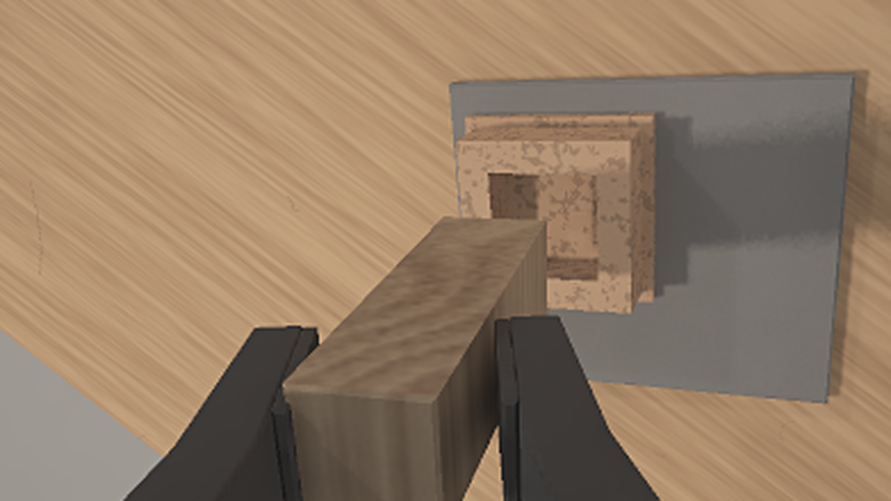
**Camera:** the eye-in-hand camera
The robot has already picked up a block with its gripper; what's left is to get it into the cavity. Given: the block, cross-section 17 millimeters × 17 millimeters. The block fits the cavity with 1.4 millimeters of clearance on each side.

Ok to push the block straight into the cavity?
Not yet. Tilt the block's rear end 5° left, pivoting on its leading end. Twist it 2° counterclockwise, as seen from its rear end. Shift the block 2.6 mm right and 1.2 mm up in the image. Then guide it straight in.
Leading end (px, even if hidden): (496, 267)
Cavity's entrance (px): (543, 227)
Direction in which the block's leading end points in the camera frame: [0.27, -0.38, 0.88]
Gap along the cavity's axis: 18.4 mm
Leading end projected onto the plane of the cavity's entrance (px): (529, 232)
